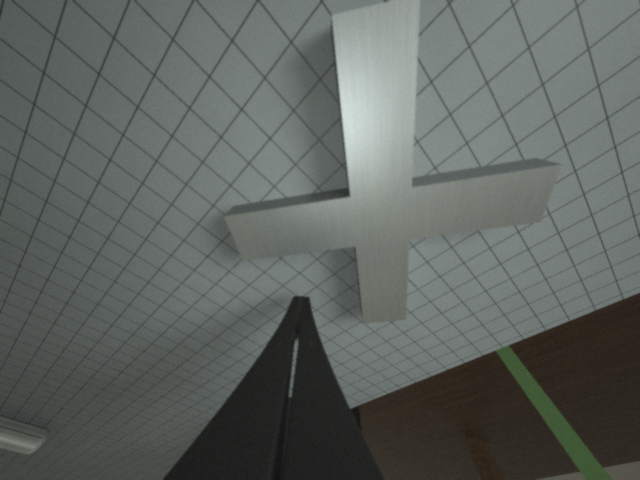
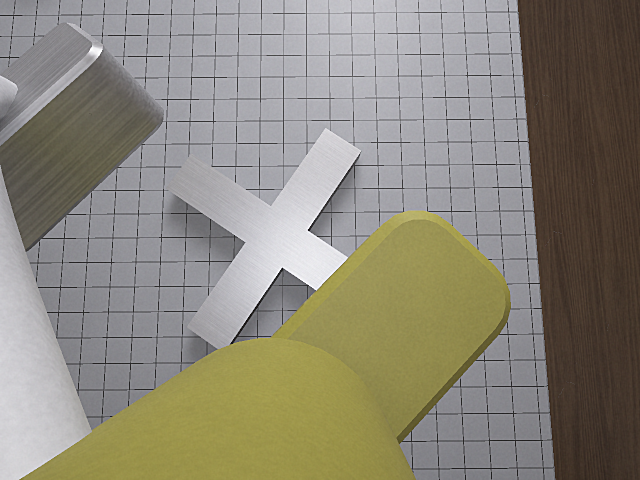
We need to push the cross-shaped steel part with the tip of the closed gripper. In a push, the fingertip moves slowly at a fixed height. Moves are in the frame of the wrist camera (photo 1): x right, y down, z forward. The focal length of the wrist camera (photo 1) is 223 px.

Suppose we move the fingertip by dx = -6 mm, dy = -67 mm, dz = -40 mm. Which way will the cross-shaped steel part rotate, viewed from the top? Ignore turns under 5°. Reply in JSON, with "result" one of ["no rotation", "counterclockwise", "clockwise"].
{"result": "clockwise"}

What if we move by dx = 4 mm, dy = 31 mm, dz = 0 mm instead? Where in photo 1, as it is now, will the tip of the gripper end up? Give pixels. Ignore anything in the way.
(308, 352)

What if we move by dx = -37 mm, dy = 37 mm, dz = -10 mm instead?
(231, 372)

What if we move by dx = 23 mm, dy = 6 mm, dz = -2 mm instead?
(341, 310)

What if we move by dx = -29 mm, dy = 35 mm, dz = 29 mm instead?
(264, 336)
